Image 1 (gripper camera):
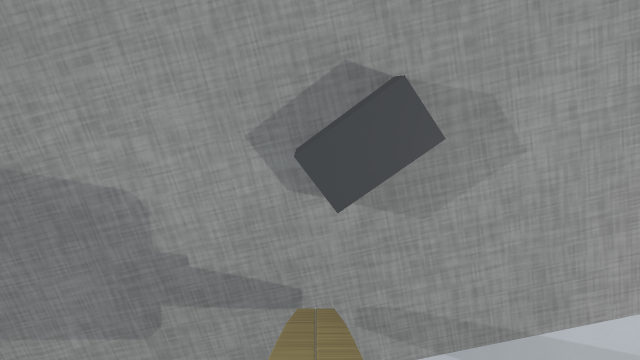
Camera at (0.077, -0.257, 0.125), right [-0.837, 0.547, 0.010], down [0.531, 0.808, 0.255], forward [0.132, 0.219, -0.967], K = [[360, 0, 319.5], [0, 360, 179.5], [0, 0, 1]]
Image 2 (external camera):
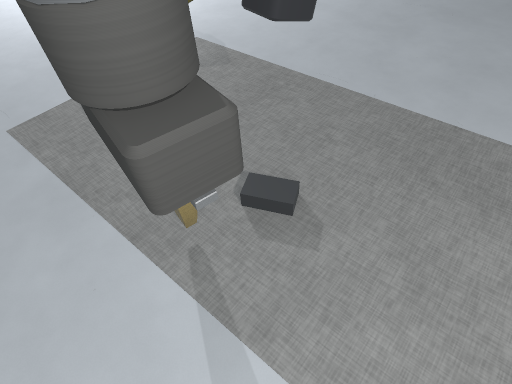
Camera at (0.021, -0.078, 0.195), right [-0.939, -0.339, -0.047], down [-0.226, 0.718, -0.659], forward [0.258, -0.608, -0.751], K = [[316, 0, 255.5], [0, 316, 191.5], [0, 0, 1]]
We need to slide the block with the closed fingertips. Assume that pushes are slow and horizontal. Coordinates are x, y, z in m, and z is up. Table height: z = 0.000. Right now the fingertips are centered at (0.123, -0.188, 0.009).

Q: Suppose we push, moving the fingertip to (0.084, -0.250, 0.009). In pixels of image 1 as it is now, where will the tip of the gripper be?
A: (308, 116)

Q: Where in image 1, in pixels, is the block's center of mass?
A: (366, 144)

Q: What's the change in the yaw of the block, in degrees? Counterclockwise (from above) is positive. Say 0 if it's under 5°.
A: -29
